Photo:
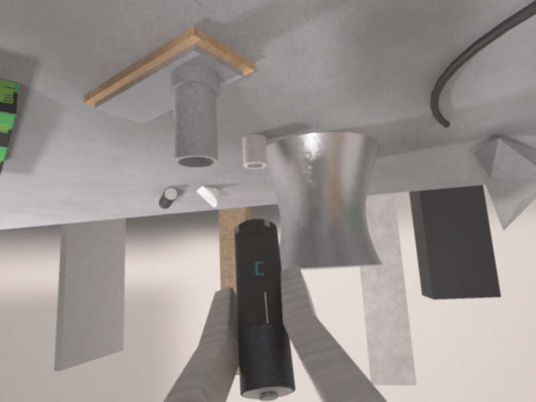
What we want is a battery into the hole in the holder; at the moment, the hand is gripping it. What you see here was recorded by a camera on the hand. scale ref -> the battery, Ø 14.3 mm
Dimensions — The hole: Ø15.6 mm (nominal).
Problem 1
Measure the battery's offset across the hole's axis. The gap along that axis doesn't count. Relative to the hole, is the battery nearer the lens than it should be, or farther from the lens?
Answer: Nearer
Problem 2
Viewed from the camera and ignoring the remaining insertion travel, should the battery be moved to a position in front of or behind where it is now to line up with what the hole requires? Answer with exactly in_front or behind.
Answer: behind
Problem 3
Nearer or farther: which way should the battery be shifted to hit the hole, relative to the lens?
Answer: Farther
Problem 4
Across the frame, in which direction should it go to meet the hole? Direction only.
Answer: left
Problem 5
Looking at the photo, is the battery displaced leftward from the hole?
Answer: No
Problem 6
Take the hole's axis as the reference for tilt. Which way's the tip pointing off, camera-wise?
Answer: Away from the camera.
